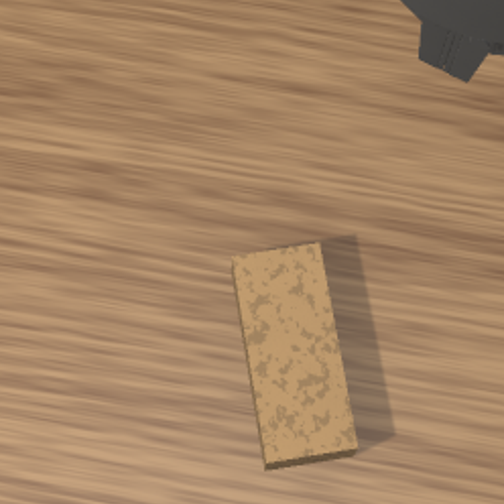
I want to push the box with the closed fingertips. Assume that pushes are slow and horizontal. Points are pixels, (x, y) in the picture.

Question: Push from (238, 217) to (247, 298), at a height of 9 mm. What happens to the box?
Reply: It slides, and turns counterclockwise by about 10° (seen from above).
